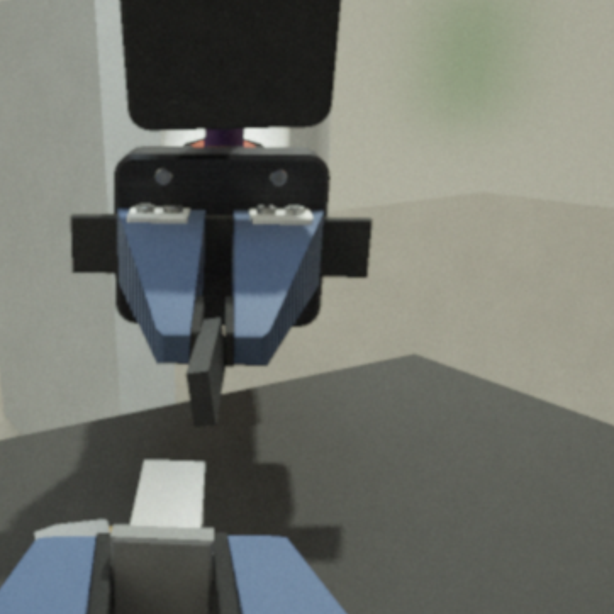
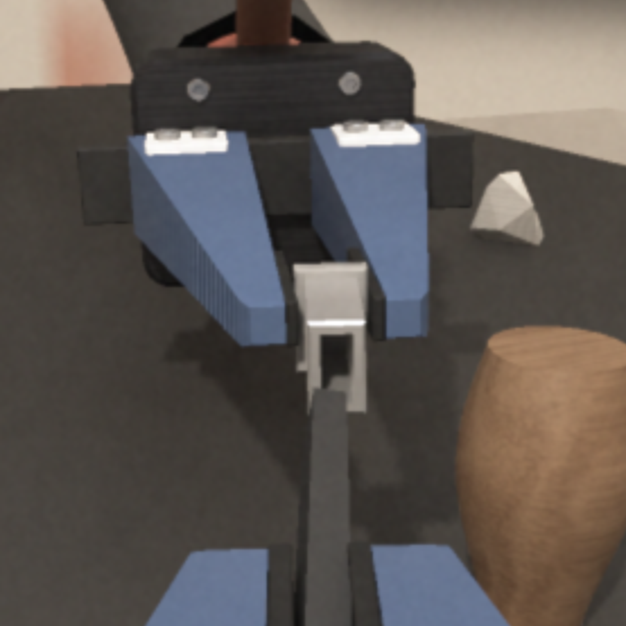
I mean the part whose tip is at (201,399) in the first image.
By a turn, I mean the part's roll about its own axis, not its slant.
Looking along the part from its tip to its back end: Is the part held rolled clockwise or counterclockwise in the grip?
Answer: counterclockwise
